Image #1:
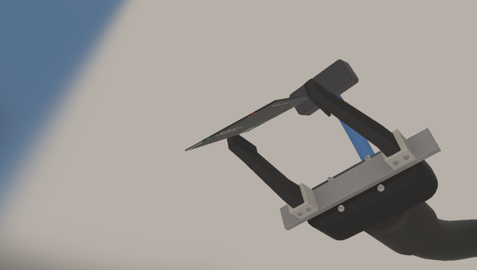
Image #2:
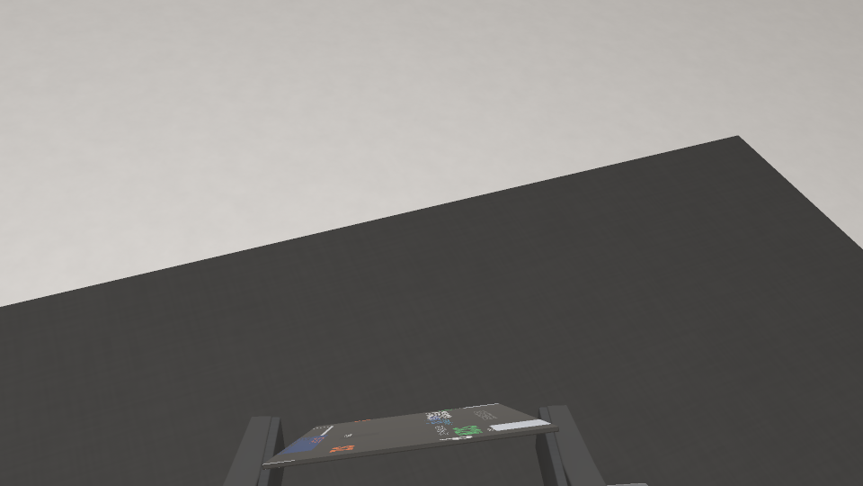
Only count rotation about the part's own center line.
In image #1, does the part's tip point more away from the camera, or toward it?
toward
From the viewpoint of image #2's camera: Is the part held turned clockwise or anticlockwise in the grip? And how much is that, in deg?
5° anticlockwise
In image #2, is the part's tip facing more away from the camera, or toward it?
away
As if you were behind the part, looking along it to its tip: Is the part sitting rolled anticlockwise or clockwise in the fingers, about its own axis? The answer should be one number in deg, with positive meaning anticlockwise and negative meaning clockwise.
5
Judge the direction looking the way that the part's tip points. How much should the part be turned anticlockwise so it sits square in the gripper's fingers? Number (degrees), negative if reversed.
-5
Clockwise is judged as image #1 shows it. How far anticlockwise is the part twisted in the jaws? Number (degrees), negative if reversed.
-5
